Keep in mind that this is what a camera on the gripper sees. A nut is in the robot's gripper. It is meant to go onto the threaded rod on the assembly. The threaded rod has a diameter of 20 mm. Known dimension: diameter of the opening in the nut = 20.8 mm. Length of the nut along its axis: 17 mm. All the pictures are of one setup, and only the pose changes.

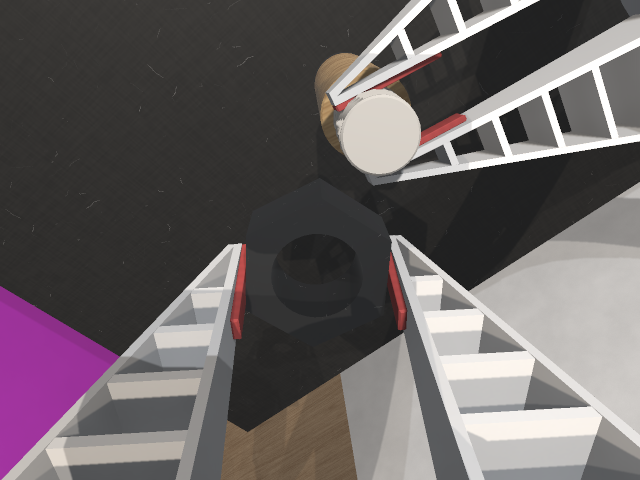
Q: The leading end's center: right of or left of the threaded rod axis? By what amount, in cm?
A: left, 2.24 cm

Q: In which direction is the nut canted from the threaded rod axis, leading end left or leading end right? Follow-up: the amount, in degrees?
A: 0 degrees

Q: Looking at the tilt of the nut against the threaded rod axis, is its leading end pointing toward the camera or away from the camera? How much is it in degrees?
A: 0 degrees
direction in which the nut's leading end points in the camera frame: [-0.03, -0.37, 0.93]

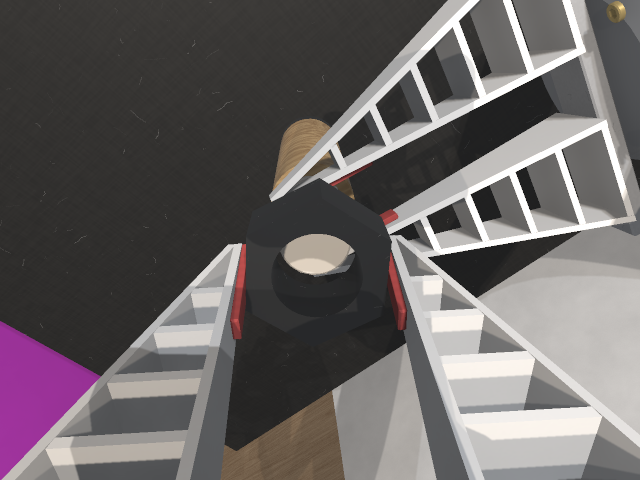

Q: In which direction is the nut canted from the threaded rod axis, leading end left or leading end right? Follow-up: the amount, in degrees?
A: 0 degrees

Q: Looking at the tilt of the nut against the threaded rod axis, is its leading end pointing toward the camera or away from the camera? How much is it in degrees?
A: 0 degrees
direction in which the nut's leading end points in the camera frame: [-0.03, -0.37, 0.93]

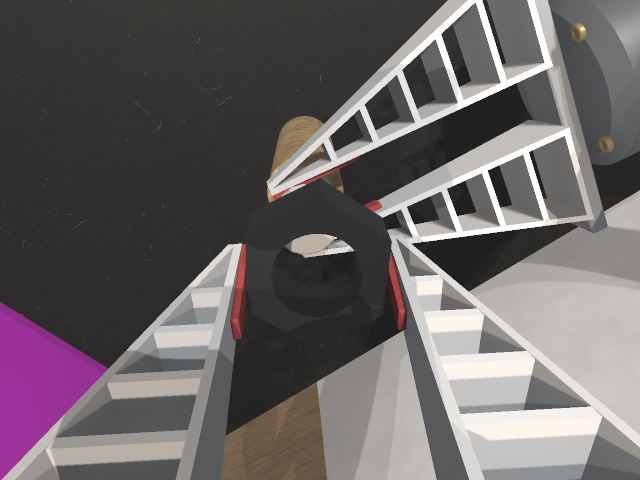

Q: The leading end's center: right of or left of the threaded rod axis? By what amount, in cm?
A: right, 0.24 cm

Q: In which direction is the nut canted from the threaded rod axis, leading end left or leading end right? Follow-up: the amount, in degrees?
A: 0 degrees

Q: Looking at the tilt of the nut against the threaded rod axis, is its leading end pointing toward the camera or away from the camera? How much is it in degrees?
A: 0 degrees
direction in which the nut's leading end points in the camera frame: [-0.03, -0.37, 0.93]

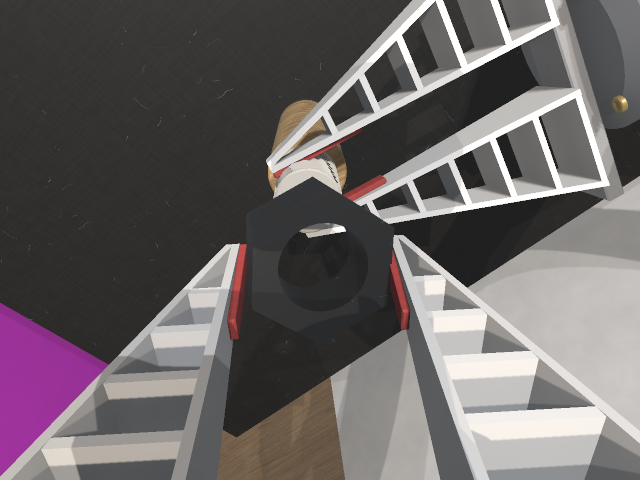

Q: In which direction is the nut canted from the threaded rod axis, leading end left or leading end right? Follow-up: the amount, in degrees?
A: left, 10 degrees

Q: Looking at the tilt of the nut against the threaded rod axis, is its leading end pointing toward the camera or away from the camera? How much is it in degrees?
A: away, 7 degrees
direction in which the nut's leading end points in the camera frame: [-0.21, -0.24, 0.95]

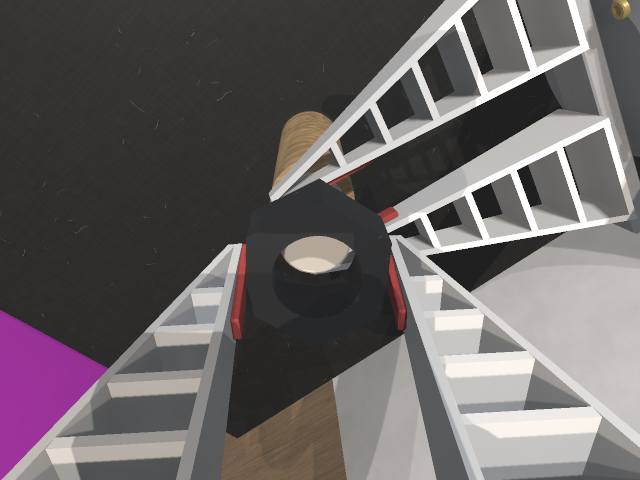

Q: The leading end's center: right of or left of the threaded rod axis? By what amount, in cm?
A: 0.00 cm

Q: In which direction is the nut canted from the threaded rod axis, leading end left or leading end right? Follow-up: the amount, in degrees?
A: 0 degrees

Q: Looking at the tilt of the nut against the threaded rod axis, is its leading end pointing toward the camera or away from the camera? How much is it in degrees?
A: 0 degrees
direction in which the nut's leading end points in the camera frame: [-0.04, -0.39, 0.92]

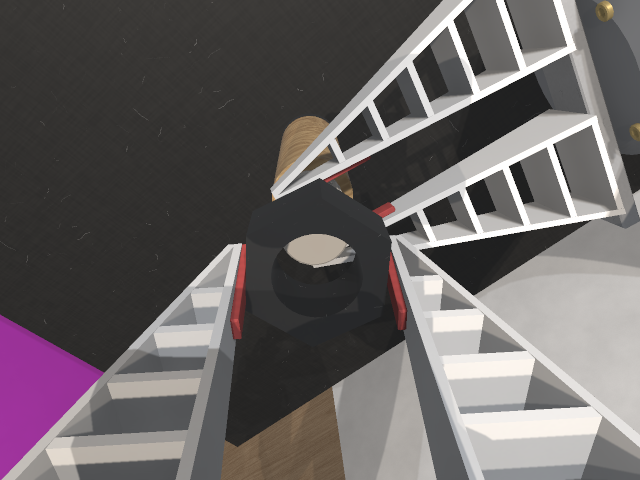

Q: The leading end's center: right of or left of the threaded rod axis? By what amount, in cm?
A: 0.00 cm

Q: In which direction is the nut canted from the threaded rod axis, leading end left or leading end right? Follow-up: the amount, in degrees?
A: 0 degrees

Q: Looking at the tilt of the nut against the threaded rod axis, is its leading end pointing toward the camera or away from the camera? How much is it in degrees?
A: 0 degrees
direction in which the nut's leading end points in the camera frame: [-0.03, -0.37, 0.93]
